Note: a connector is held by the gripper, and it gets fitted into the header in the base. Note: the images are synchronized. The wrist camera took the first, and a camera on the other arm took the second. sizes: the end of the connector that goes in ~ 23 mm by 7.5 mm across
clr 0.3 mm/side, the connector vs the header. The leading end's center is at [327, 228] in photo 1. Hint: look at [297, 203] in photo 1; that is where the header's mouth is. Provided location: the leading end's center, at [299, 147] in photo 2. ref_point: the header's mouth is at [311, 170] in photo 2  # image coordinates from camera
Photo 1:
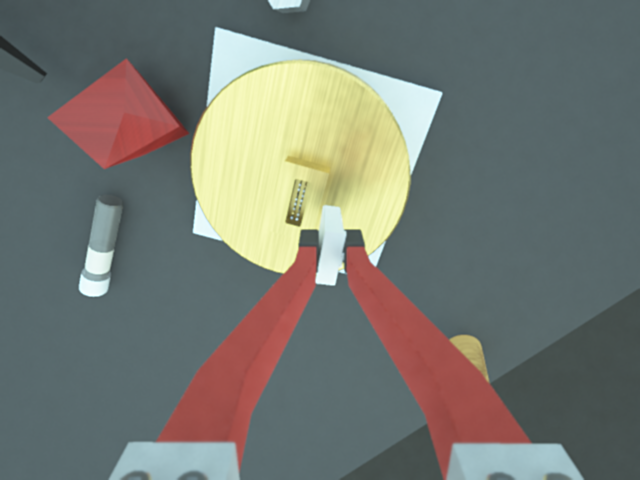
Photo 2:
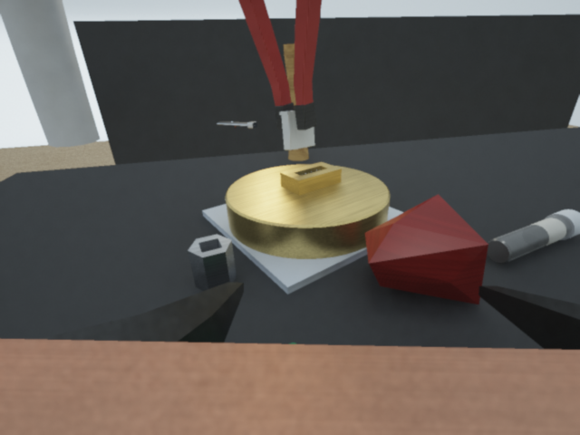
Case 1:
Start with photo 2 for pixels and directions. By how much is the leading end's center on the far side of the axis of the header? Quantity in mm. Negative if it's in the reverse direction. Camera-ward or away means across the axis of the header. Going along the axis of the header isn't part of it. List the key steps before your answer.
Photo 2: leading end at [299, 147], header at [311, 170]
Photo 1: leading end at [327, 228], header at [297, 203]
Let g be the gap along the axis, d the offset away from photo 2's camera, and s the offset to the right in photo 2
s ≈ -7.6 mm
In photo 2 it looks 16.0 mm out along the axis: 0.95 g + 0.31 d + 0.01 s = 16.0
In photo 1 it looks 16.5 mm across the axis (right is positive): 0.86 d - 0.52 s = 16.5
Solving: g = 12.2 mm, d = 14.6 mm
Answer: 14.6

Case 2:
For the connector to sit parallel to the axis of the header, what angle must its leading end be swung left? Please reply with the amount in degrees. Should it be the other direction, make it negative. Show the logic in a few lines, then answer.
Leading end at [299, 147]
10 mm back along its center line: [298, 132]
If it were straight, that would be at [299, 133]
The difference has a component of 0.8 px left
At about 1.45 px/mm, that's 0.8 / 1.45 = 0.6 mm
Its back end leans asin(0.6 / 10) = 3° that way, so its leading end points right
Answer: 3

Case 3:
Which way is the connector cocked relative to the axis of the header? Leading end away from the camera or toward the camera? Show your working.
If it were straight, the connector would be seen about 76° from end-on
It's seen about 83° from end-on
Its back end leans 83 - 76 = 7° away from the camera, so its leading end points toward the camera
Answer: Toward

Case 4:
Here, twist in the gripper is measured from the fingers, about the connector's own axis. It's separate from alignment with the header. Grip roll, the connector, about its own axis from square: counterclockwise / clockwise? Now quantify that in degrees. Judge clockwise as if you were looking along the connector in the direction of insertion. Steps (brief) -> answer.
Across its leading end, its midline runs from [287, 150] to [311, 145]
Square in the fingers, that would run from [289, 150] to [309, 145]
So it's rolled about 9° clockwise
Answer: Clockwise, 9 degrees

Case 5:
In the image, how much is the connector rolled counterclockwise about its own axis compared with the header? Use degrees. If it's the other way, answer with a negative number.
5
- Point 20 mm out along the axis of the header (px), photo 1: [291, 220]
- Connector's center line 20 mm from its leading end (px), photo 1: [329, 252]
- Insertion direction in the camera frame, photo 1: [0.09, -0.45, 0.89]
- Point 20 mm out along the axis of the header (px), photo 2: [311, 140]
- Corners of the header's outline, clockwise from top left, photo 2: [293, 172], [320, 165], [328, 168], [300, 175]
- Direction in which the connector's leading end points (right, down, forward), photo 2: [0.08, 0.94, 0.34]
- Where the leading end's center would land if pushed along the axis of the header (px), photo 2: [300, 164]
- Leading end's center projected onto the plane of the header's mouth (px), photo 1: [329, 218]

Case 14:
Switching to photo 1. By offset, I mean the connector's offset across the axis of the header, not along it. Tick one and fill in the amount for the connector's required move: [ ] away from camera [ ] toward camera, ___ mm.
Toward camera, 3.0 mm

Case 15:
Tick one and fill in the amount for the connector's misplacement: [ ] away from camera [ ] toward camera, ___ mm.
Away from camera, 3.0 mm
